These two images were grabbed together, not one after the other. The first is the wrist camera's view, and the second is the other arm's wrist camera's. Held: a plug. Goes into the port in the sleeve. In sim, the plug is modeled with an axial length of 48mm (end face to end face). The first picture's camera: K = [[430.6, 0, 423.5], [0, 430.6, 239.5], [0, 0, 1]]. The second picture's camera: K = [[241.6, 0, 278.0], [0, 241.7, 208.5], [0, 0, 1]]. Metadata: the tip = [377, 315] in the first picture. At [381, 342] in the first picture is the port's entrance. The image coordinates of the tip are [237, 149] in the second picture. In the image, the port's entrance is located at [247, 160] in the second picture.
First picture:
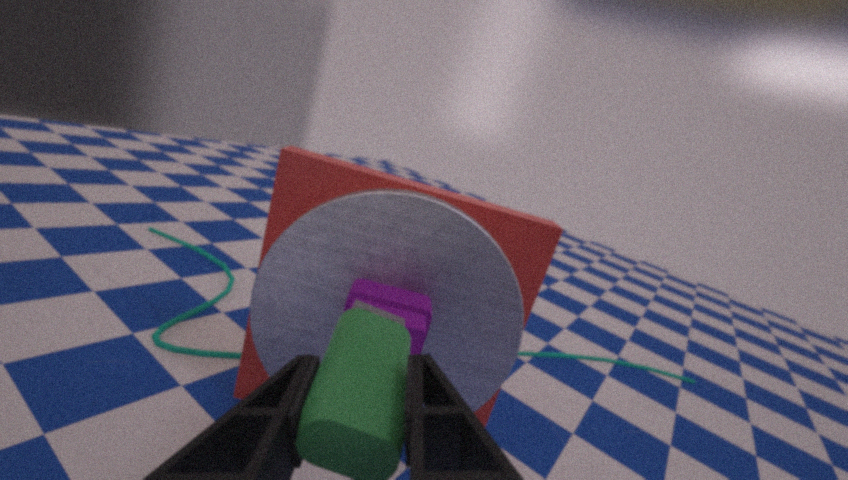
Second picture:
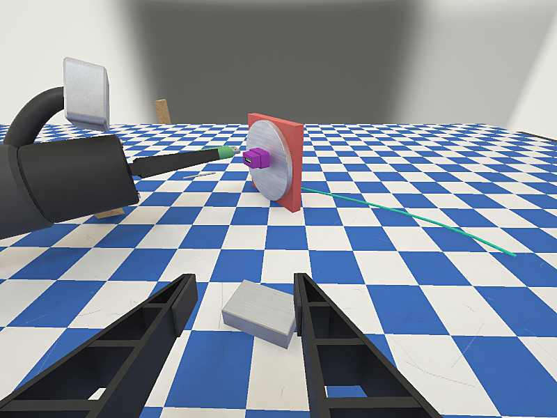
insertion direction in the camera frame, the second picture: [0.83, -0.28, 0.49]
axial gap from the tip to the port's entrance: 9.4 mm
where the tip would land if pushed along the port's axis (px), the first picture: [380, 300]

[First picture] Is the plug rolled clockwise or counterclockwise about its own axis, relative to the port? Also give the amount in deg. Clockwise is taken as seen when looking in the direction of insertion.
clockwise, 8°

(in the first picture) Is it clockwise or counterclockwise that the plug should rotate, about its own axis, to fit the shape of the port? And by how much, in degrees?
counterclockwise, 8°

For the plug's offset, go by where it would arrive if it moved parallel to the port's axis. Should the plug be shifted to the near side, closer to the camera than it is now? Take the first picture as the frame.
No

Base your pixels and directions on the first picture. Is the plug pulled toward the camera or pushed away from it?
pulled
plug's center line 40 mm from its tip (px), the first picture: [355, 419]

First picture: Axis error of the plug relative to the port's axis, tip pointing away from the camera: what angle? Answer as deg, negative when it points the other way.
0
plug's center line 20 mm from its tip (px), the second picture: [220, 152]
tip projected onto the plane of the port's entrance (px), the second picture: [245, 148]

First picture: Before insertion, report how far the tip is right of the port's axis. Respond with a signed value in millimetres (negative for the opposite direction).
-2.6
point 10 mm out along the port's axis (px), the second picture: [239, 162]
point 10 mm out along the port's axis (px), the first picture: [378, 361]

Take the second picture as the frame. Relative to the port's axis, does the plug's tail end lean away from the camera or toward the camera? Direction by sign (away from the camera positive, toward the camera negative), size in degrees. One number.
0
